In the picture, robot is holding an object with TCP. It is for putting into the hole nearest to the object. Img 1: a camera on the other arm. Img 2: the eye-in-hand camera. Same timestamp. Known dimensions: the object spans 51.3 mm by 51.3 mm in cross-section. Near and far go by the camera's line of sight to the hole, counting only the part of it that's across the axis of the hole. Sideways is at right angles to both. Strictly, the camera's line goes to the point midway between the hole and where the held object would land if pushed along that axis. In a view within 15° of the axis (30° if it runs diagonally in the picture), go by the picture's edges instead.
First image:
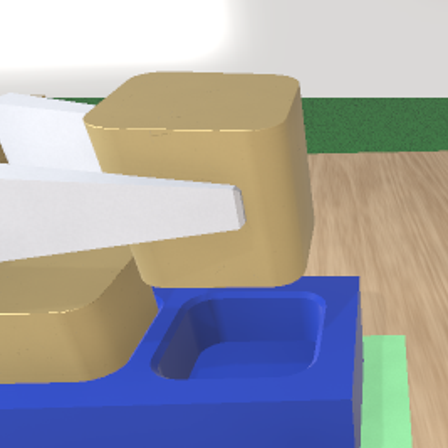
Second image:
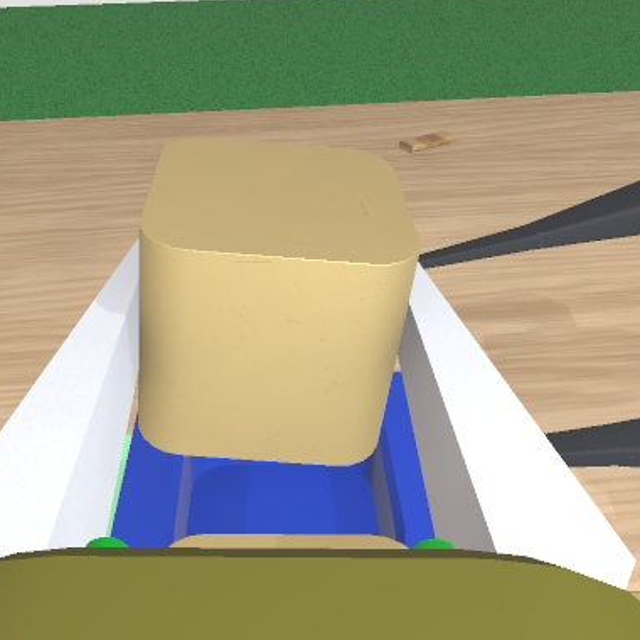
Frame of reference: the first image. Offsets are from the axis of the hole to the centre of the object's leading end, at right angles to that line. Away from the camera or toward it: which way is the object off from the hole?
away

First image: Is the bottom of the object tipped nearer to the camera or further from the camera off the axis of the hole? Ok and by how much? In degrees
5° further

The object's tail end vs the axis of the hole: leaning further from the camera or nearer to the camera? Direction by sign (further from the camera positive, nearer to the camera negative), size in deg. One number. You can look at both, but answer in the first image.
-5

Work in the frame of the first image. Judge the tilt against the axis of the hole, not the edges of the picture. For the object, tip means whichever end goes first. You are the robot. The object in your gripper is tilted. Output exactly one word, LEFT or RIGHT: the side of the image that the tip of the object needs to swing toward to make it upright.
LEFT
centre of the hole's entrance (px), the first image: [245, 329]
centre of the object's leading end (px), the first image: [235, 244]
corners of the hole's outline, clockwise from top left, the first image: [192, 294], [323, 293], [310, 372], [147, 376]
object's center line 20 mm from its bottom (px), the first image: [223, 190]
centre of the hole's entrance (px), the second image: [283, 475]
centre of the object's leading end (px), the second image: [259, 377]
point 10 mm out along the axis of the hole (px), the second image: [283, 446]
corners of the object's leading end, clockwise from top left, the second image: [162, 305], [357, 320], [383, 469], [130, 451]
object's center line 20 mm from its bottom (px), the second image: [266, 306]
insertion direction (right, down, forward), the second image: [0.01, 0.87, 0.49]
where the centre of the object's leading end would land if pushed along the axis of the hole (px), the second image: [260, 474]
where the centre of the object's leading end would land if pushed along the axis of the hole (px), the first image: [250, 321]
